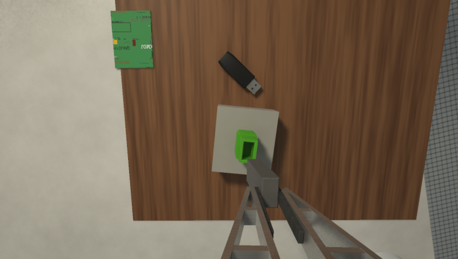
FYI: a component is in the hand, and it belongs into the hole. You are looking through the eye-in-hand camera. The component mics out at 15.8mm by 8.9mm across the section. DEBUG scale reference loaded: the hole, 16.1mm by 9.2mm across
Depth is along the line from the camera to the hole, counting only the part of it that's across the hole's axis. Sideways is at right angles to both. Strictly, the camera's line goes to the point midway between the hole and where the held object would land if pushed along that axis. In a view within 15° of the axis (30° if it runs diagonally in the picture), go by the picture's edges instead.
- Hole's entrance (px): [248, 151]
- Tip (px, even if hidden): [252, 169]
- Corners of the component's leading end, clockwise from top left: [247, 159], [258, 159], [258, 179], [247, 179]
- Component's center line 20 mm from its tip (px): [258, 177]
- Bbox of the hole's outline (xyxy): [242, 141, 254, 160]
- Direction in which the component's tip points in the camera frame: [-0.05, -0.10, 0.99]
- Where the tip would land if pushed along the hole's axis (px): [247, 155]
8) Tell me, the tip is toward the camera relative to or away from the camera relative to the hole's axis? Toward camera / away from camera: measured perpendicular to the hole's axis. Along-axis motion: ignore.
Away
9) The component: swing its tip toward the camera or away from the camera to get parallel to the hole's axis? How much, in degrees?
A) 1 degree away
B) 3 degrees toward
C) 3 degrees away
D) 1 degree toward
B
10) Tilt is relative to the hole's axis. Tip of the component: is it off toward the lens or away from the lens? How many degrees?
Away from the lens, 3°
